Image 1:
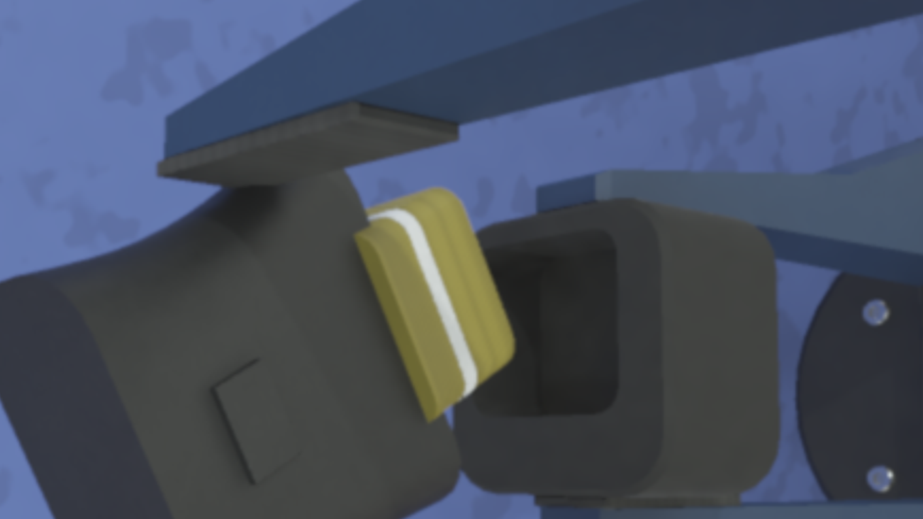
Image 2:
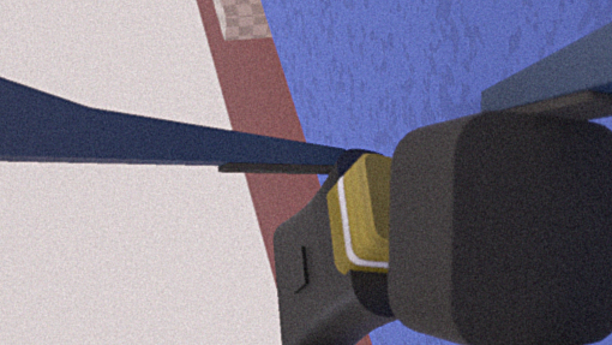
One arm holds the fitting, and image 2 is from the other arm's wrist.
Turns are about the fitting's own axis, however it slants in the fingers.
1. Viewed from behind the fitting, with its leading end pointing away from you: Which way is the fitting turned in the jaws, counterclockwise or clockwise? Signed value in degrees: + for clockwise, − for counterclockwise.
-8
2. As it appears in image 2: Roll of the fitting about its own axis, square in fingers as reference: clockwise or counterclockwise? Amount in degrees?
Clockwise, 8°
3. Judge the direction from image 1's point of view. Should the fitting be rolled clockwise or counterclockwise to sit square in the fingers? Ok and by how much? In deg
Clockwise, 8°
